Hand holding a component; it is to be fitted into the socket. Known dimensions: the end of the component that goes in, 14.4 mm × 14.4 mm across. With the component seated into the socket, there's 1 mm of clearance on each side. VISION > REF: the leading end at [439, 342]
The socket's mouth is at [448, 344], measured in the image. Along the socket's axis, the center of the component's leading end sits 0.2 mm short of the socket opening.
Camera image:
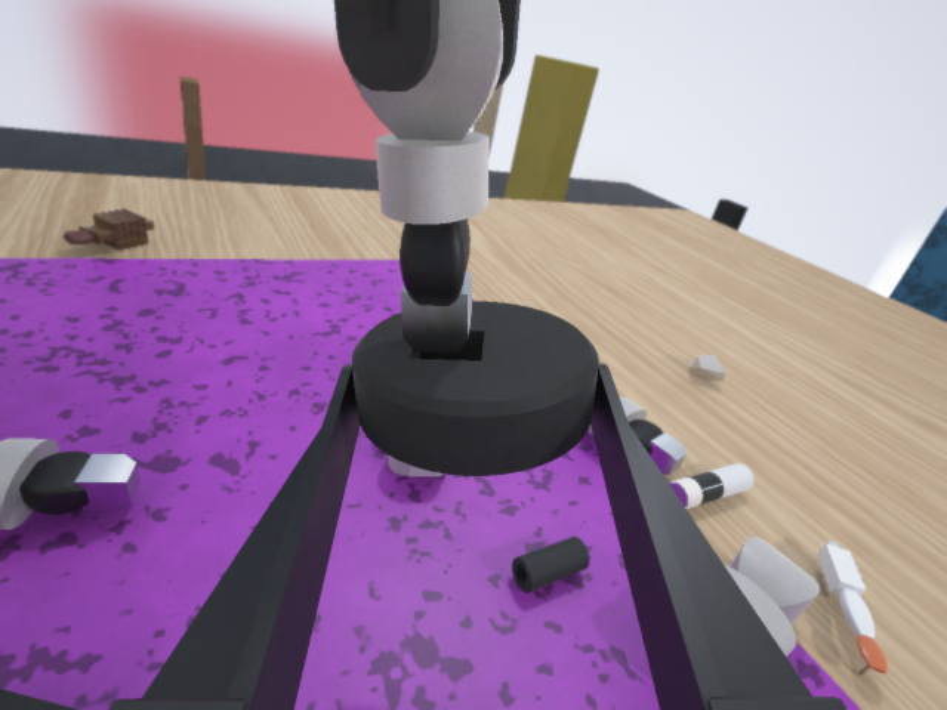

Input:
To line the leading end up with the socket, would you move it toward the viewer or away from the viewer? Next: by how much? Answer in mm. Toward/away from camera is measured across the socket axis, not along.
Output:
0 mm
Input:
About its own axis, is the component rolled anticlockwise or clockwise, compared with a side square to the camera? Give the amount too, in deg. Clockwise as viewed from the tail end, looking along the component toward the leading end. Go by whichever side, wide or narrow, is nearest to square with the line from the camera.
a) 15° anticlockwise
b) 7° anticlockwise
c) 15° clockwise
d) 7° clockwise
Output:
d
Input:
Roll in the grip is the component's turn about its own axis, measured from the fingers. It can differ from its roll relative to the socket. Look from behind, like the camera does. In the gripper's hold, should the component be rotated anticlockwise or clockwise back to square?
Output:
It should be rotated clockwise by 20 degrees.
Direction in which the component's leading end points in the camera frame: [-0.01, 0.89, 0.45]
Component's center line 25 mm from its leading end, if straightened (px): [436, 238]
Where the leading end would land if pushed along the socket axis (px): [439, 343]
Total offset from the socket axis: 2 mm
